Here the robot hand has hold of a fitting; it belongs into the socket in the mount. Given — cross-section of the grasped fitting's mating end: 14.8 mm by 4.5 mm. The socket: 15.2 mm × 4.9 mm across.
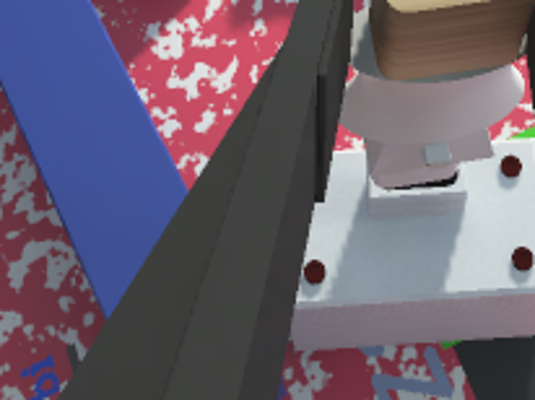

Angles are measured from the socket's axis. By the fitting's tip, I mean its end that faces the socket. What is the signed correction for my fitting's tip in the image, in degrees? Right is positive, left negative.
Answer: 2.9°

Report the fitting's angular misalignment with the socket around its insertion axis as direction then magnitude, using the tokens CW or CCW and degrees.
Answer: CCW 6.3

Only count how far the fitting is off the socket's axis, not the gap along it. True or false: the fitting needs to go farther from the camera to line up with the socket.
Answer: True
